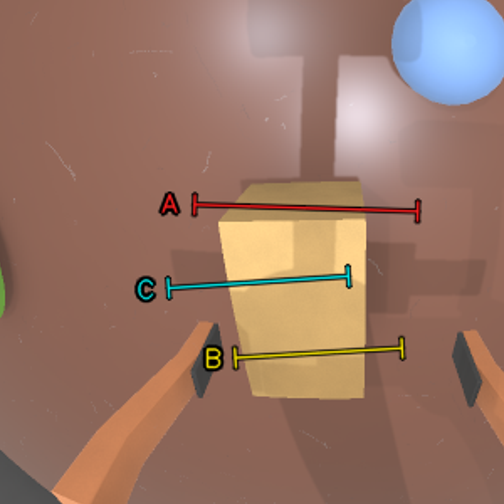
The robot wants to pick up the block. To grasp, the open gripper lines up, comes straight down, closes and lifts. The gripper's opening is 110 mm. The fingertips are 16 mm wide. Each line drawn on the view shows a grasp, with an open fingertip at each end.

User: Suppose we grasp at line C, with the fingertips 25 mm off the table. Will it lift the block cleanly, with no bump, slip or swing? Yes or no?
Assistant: No
